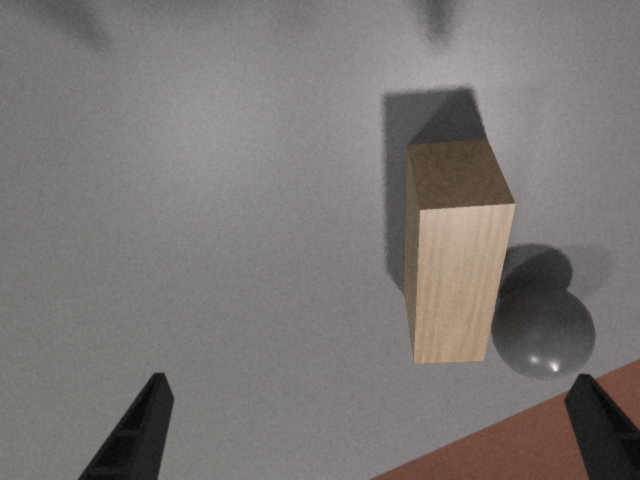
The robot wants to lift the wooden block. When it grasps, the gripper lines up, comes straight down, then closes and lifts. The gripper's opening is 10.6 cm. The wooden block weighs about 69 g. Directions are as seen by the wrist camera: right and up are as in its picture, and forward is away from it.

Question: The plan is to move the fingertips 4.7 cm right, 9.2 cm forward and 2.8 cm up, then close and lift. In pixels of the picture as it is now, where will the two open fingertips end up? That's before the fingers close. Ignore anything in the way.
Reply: (336, 263) and (574, 263)

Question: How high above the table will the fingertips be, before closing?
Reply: 1.3 cm

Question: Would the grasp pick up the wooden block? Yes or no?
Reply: Yes

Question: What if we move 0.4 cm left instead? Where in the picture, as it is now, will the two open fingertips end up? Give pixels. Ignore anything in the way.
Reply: (155, 385) and (557, 387)

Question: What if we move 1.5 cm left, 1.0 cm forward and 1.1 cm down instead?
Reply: (128, 413) and (502, 415)
